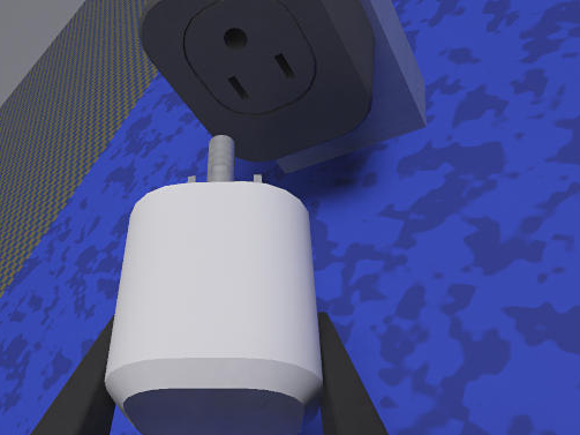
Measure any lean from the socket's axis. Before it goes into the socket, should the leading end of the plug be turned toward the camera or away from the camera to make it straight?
toward
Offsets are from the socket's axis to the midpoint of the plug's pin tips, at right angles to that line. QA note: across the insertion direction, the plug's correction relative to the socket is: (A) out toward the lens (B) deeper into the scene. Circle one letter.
B
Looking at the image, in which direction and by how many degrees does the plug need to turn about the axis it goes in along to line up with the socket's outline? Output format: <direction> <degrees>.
counterclockwise 31
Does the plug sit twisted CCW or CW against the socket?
It sits twisted 31° CW.
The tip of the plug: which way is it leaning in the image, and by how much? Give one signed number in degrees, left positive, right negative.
9°
